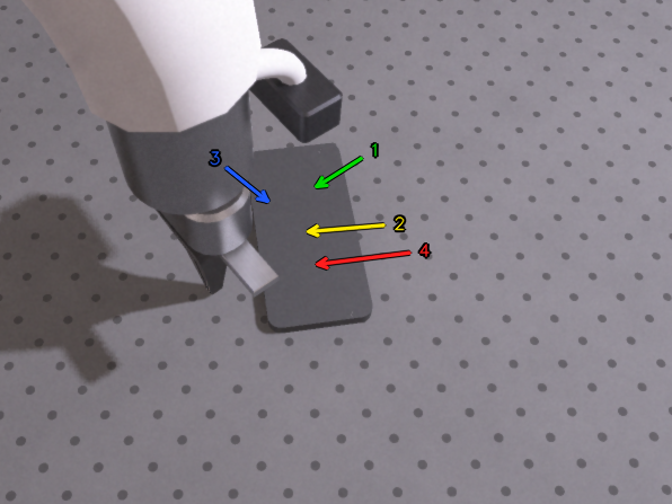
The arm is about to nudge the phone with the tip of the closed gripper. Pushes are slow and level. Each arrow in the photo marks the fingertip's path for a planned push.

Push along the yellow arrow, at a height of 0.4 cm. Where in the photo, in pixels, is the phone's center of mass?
(306, 232)

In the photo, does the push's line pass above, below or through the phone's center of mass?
Through it

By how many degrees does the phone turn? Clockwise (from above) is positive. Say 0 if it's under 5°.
0
